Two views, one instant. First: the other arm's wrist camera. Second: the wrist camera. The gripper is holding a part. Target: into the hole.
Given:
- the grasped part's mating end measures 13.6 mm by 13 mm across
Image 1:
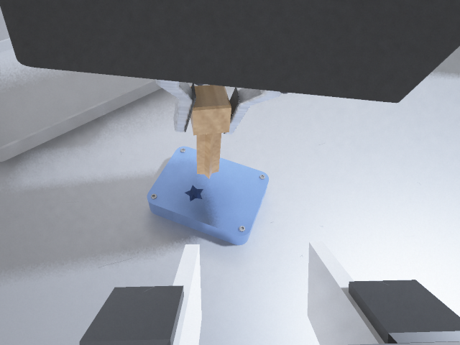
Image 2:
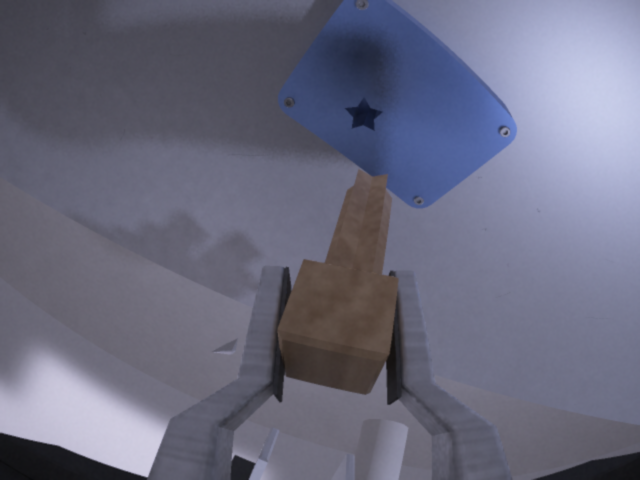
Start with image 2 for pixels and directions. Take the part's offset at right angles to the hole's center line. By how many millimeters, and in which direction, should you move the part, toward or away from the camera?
5.5 mm toward the camera

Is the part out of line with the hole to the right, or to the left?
right

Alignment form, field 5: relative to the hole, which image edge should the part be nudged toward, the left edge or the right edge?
Left edge

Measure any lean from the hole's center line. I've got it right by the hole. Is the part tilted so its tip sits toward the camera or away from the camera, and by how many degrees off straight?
Tip away from the camera, 1.9°

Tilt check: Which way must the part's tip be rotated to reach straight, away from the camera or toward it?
The tip must be rotated 1.9° toward the camera.

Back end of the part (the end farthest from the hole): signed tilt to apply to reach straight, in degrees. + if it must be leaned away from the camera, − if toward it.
1.9°
